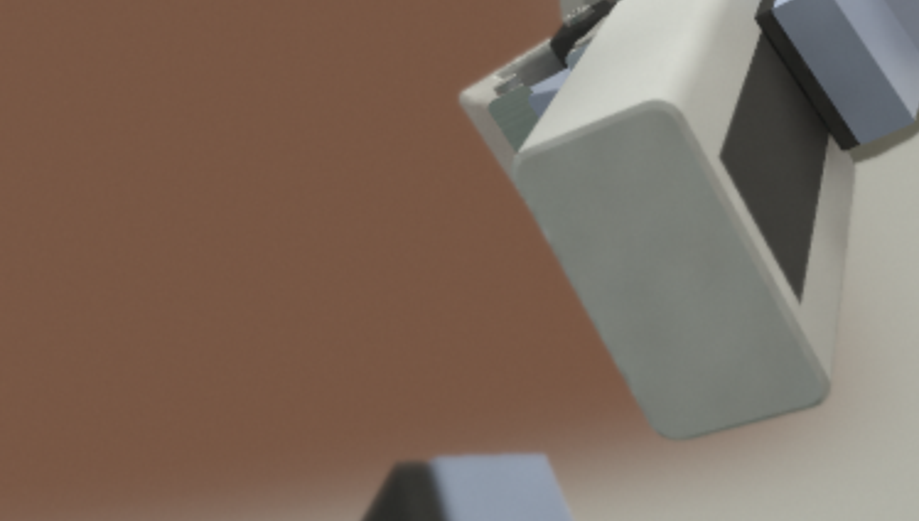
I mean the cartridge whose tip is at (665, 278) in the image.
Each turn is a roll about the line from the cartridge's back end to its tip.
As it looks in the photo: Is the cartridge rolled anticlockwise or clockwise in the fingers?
clockwise

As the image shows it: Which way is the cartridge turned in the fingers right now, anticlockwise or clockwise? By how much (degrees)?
4.4° clockwise

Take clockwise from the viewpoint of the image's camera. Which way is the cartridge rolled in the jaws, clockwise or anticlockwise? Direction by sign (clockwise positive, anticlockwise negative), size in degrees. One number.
4.4

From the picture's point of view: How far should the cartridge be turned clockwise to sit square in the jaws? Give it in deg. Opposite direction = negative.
-4.4
